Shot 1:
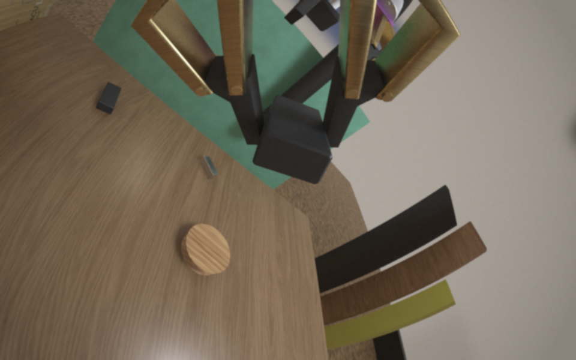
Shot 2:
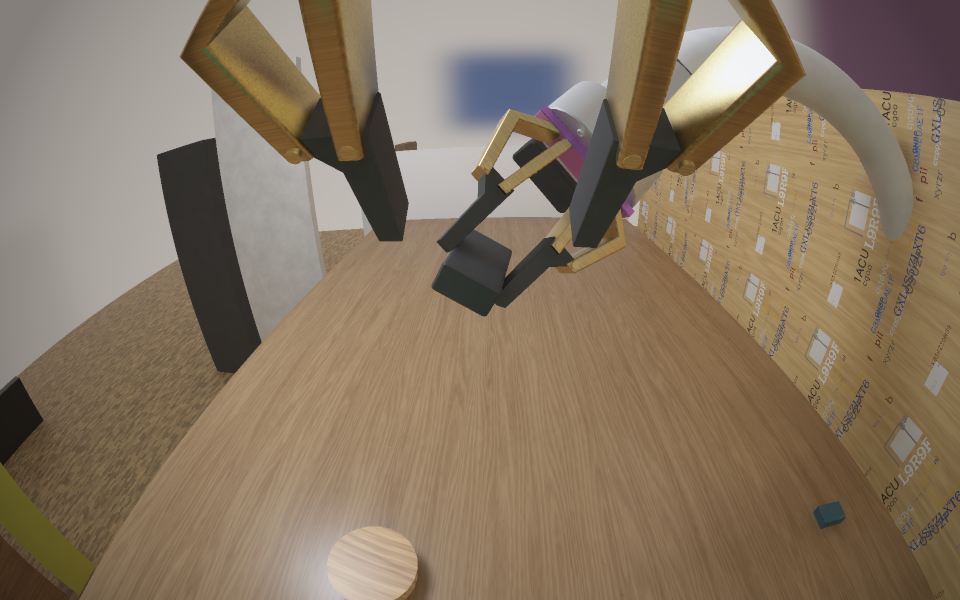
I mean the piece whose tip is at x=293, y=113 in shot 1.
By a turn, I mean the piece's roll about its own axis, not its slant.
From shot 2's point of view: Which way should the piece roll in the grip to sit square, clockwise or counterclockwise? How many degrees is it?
19° clockwise
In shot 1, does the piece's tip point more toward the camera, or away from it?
away
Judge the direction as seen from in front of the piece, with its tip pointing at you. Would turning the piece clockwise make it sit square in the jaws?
yes
